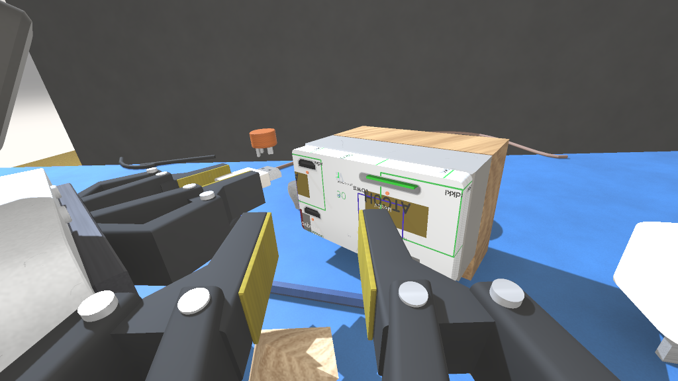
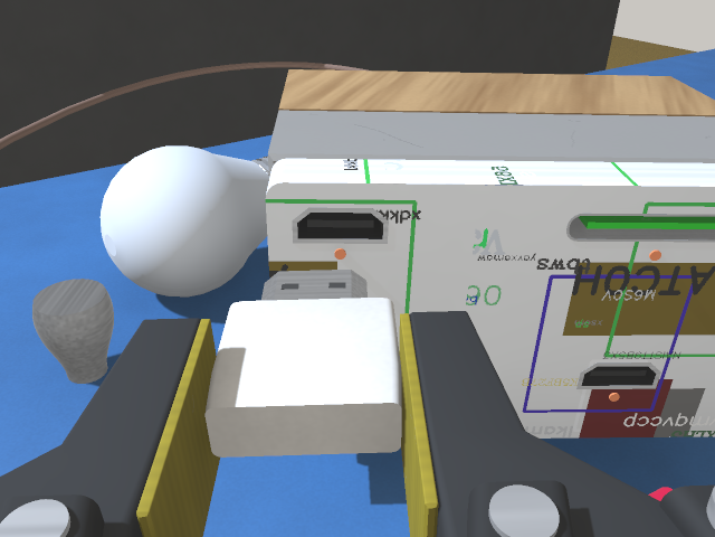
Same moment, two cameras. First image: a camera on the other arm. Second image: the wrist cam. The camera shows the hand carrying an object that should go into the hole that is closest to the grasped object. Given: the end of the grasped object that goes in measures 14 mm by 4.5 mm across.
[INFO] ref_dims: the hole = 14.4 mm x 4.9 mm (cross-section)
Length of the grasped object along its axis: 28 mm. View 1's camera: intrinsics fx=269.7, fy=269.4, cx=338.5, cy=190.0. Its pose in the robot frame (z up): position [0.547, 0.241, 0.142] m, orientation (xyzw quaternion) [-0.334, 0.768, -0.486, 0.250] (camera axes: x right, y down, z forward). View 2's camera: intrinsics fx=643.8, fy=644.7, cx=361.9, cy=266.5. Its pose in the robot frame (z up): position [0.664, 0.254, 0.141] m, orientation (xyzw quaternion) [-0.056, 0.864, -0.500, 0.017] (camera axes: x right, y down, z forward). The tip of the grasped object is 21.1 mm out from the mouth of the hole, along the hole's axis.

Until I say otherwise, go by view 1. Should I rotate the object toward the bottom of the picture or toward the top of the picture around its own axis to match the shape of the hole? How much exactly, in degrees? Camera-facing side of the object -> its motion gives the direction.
down, 2°
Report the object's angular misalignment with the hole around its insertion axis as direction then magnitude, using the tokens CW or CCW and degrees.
CCW 2
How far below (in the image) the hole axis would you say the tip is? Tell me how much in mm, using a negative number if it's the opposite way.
-2.8
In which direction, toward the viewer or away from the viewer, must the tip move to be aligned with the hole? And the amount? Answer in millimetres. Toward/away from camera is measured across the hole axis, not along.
toward, 2.8 mm
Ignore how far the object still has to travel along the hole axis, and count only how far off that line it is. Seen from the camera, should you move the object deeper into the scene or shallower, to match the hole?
Shallower
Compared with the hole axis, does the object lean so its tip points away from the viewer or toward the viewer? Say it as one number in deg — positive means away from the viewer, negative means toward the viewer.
-1
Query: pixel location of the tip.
(273, 170)
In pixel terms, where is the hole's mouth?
(306, 164)
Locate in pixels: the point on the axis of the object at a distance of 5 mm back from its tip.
(265, 173)
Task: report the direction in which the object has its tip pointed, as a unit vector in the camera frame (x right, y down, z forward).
[0.66, -0.34, 0.67]
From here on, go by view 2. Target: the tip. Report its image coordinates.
(315, 283)
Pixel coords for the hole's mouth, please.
(340, 225)
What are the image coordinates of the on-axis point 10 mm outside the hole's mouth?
(341, 254)
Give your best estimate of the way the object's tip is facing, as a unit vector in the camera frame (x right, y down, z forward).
[-0.02, -0.50, 0.86]
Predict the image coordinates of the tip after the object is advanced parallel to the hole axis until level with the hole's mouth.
(318, 217)
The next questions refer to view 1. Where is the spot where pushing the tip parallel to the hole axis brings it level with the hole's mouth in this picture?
(302, 160)
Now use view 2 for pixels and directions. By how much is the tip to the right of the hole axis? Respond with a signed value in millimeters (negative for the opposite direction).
-3.6
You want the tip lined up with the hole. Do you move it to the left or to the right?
right
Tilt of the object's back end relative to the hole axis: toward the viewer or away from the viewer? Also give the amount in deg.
0°
